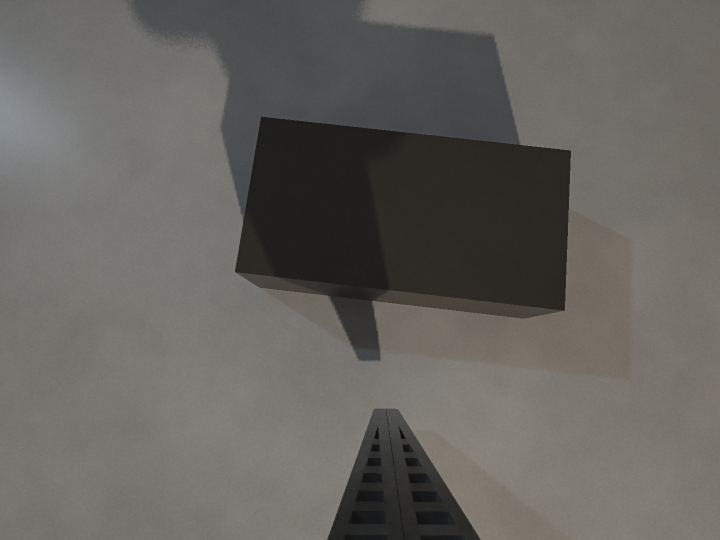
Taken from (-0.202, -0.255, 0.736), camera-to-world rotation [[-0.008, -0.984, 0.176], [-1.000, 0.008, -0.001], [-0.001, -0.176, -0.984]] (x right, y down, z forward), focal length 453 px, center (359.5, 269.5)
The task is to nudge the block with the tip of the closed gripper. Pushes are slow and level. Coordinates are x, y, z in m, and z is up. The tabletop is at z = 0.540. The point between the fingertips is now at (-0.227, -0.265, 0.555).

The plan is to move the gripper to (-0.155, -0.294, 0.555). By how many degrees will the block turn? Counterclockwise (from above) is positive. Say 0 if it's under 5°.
26

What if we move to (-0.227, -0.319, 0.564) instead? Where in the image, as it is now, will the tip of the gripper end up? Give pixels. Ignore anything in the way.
(535, 418)

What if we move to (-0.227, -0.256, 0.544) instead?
(362, 412)

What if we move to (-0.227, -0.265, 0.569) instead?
(388, 422)
